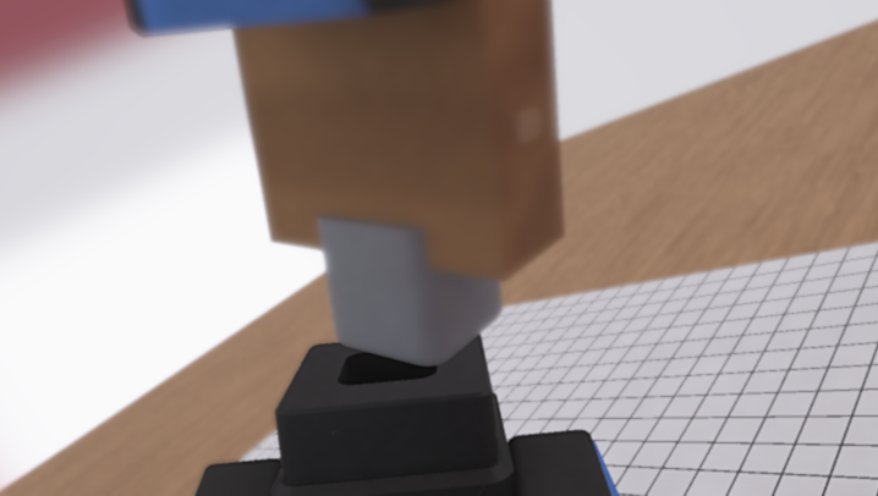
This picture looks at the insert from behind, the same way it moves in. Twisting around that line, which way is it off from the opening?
Clockwise.

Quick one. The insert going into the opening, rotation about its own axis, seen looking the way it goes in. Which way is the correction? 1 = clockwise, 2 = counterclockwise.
2

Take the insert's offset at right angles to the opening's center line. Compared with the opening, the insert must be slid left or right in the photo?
Left

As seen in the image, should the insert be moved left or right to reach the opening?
Left

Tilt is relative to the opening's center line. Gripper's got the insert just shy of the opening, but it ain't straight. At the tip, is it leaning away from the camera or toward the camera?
Away

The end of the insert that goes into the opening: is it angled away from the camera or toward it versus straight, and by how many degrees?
Away from the camera, 10°

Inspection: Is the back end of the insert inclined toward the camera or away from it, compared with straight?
The back end is inclined 10° toward the camera.

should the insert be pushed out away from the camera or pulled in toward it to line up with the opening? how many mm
pushed out away from the camera, 31.3 mm
